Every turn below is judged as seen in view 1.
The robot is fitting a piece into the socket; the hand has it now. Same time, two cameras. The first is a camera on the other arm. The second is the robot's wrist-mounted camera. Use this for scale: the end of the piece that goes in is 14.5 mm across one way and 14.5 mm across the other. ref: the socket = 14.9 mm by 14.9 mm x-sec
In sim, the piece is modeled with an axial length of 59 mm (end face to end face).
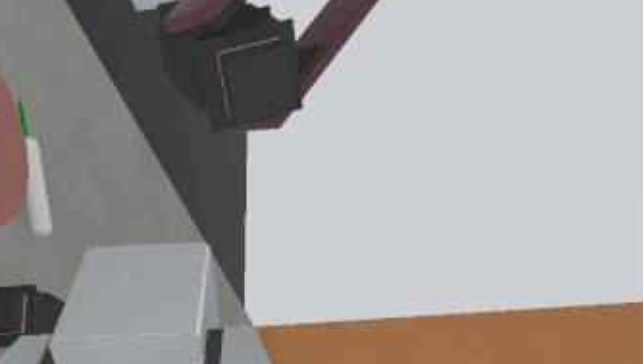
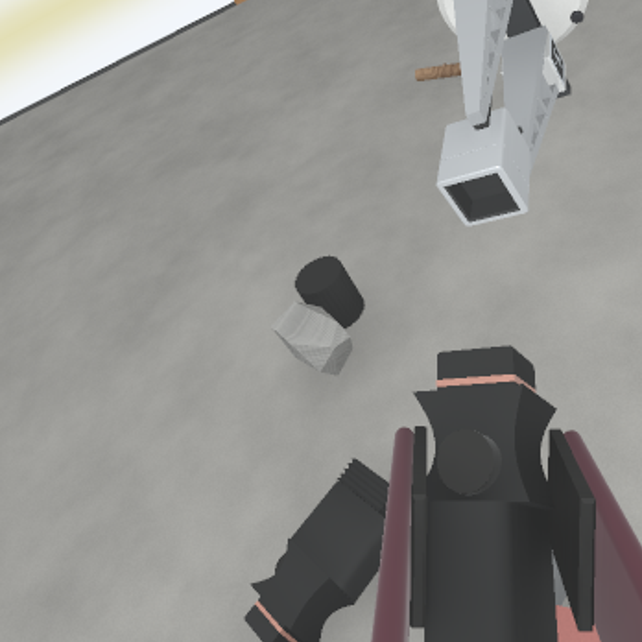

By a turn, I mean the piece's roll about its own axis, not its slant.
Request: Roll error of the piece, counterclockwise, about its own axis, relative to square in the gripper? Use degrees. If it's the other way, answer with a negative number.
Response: -23
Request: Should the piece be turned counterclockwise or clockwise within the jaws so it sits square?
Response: counterclockwise
